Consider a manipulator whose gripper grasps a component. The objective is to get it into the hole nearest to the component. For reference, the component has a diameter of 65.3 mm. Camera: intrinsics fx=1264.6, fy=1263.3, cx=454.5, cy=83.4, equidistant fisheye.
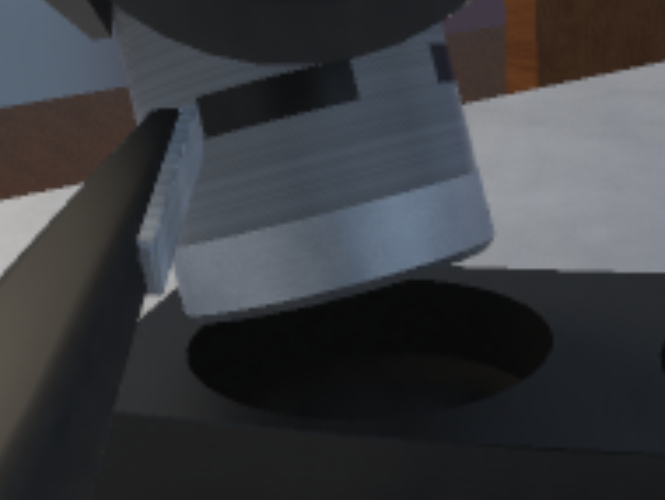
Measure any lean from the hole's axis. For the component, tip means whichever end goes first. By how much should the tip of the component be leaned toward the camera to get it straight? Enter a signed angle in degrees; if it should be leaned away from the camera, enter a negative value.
-15°
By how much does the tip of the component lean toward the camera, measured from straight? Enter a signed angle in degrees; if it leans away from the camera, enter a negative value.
15°
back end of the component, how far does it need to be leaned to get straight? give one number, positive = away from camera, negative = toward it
-15°
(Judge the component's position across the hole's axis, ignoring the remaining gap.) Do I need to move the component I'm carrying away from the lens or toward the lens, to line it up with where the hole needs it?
I need to move it toward the lens.
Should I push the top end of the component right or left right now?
Right
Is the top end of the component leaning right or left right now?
Left
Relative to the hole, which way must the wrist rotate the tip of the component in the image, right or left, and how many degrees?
Left, 12 degrees
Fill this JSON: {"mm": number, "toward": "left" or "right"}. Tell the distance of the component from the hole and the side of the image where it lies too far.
{"mm": 5, "toward": "left"}
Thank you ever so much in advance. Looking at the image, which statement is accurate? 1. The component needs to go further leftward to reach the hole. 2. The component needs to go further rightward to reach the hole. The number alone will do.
2
